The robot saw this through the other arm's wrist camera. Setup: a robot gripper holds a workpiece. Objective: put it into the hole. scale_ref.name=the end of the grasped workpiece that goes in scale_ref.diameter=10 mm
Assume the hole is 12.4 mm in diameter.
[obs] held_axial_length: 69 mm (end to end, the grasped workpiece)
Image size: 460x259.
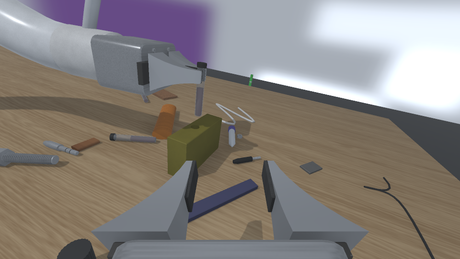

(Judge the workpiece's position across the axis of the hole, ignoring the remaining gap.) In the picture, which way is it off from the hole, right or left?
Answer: right

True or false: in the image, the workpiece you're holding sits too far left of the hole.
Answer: False

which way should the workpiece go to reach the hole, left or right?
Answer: left
